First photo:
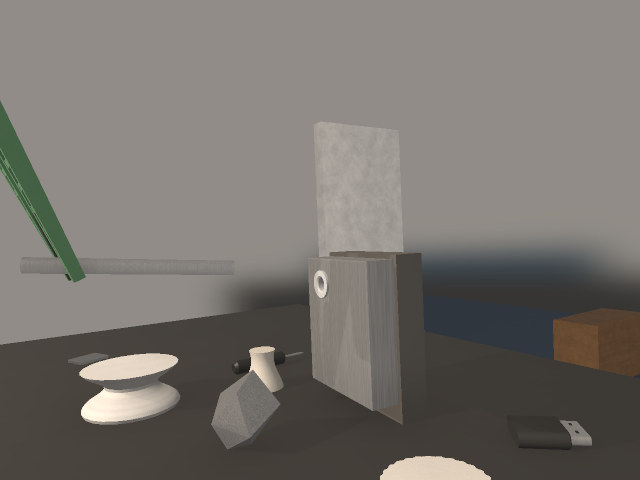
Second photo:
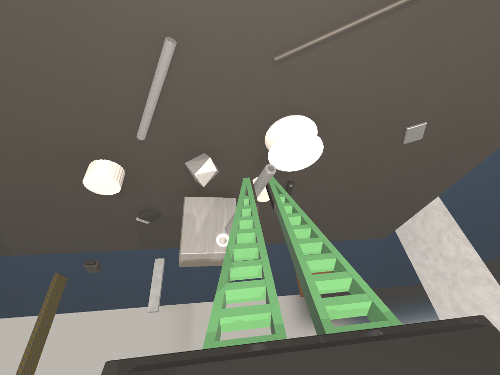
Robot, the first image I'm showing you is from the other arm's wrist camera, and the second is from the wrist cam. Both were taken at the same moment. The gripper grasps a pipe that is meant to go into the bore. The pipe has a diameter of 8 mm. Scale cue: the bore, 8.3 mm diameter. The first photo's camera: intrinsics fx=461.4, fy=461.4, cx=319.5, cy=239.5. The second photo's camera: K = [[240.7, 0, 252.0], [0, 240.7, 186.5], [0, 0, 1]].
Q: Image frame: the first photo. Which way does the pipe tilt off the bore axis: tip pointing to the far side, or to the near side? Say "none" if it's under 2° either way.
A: Near side
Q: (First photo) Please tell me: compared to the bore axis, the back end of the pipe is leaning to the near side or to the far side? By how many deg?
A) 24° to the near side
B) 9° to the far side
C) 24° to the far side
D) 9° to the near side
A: B
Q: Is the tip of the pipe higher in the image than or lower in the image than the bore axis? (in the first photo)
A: Higher
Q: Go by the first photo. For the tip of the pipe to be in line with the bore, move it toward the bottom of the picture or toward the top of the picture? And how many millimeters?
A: 13.9 mm down
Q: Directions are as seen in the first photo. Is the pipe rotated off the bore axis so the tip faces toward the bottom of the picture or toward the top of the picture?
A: Down
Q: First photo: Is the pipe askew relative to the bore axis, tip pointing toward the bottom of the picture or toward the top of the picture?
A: Down
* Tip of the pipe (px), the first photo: (233, 267)
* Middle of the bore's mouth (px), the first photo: (320, 284)
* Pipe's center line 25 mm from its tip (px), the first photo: (186, 267)
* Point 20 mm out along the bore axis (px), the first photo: (290, 287)
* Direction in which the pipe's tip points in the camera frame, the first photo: [0.95, 0.03, 0.32]
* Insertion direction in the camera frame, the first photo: [0.88, -0.04, 0.47]
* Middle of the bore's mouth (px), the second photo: (223, 239)
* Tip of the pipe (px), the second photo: (228, 229)
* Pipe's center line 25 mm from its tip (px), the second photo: (236, 218)
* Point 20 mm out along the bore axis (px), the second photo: (224, 232)
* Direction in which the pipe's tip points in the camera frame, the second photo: [-0.35, 0.53, 0.77]
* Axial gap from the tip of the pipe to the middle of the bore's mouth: 53.9 mm
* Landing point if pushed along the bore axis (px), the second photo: (223, 251)
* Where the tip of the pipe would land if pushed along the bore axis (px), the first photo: (319, 261)
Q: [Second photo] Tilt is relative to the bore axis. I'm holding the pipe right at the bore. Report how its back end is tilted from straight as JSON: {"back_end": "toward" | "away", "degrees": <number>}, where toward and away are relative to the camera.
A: {"back_end": "toward", "degrees": 2}
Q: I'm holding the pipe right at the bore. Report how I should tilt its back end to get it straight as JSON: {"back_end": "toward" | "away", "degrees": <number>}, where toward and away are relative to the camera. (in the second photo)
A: {"back_end": "away", "degrees": 2}
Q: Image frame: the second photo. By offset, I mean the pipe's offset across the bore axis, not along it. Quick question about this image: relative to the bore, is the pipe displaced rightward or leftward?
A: It's displaced rightward.
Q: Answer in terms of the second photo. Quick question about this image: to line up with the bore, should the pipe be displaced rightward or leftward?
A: It should be displaced leftward.
